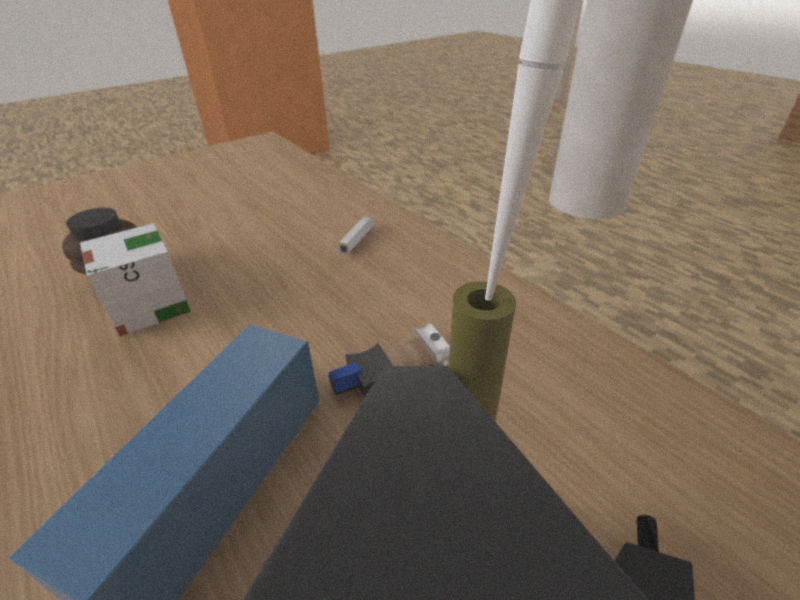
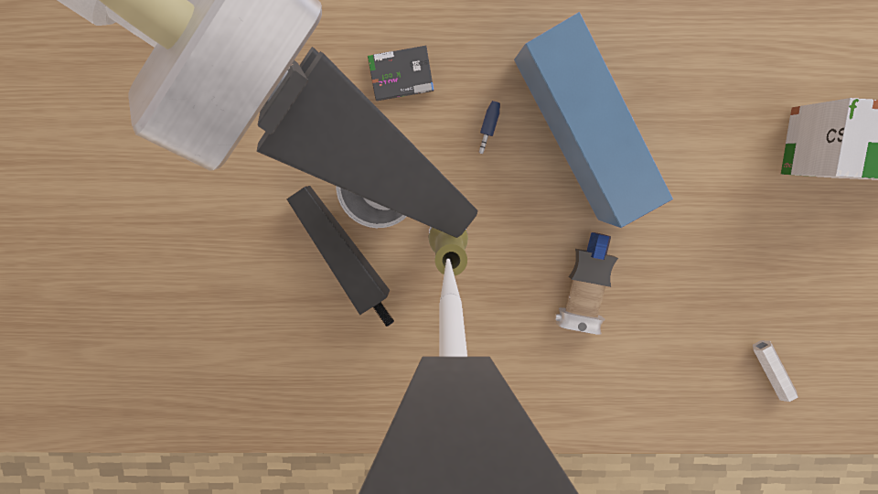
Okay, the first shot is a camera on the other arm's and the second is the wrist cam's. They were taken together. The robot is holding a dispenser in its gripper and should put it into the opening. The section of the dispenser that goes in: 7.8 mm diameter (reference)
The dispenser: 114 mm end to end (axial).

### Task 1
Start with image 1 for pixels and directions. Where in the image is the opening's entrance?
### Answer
(484, 299)

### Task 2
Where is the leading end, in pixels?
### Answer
(488, 298)

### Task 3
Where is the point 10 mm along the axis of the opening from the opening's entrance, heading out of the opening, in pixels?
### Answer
(488, 265)

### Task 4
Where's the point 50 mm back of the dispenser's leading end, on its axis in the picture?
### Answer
(541, 65)

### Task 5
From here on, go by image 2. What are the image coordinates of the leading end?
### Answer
(448, 260)

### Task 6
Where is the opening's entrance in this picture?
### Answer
(451, 260)

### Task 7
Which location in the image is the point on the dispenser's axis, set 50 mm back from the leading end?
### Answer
(450, 303)

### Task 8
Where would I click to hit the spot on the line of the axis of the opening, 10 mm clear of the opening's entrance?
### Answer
(451, 264)

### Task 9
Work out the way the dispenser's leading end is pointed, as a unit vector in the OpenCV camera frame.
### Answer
[0.00, -0.28, 0.96]

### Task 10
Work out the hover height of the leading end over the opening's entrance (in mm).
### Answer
1 mm

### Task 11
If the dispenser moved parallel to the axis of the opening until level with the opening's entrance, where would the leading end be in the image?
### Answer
(448, 259)

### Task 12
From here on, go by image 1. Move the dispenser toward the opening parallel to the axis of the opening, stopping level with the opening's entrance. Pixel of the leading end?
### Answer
(487, 302)

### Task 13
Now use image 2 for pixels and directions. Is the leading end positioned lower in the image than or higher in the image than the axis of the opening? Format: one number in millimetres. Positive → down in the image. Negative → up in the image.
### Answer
0

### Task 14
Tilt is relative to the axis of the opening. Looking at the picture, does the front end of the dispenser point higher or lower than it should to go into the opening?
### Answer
higher

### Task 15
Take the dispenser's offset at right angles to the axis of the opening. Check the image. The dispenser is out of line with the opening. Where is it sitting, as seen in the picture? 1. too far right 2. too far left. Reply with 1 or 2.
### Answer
2

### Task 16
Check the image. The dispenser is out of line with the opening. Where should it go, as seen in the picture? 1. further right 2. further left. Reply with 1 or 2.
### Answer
1
